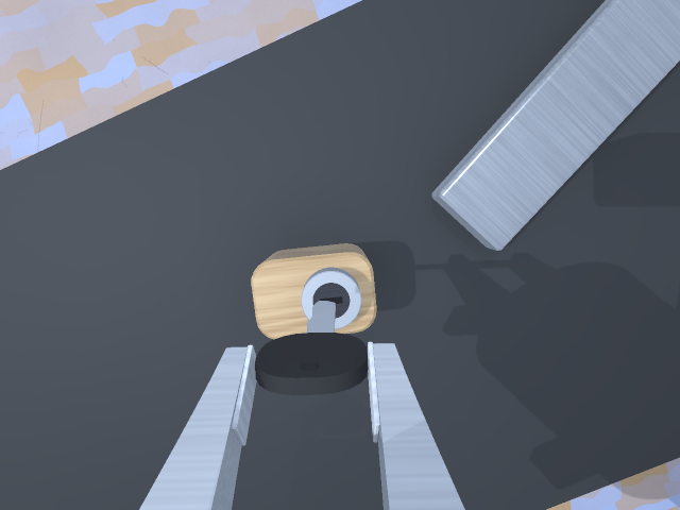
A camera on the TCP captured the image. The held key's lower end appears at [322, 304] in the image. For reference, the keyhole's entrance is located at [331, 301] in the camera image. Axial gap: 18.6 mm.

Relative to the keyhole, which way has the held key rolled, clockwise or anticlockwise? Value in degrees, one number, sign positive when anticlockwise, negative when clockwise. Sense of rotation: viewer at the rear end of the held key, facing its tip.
-4
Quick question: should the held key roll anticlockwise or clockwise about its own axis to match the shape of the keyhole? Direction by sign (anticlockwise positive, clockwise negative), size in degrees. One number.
4
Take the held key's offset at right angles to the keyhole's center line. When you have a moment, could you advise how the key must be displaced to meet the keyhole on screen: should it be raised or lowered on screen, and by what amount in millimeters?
Lowered, 3.9 mm
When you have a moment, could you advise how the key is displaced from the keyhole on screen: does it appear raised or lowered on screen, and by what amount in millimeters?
Raised, 3.9 mm
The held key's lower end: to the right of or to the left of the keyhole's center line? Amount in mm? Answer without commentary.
Left, 2.7 mm
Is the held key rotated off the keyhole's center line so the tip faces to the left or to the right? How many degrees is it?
Right, 1°
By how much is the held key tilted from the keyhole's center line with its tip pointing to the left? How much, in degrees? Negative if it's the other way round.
-1
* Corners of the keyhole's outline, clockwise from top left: [319, 298], [342, 296], [343, 303], [320, 305]
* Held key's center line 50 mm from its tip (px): [310, 370]
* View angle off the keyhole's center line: 15°
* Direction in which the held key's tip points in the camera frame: [0.00, -0.14, 0.99]
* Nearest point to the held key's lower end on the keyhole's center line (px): [330, 315]
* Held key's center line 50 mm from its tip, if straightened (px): [314, 370]
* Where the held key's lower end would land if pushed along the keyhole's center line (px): [324, 291]
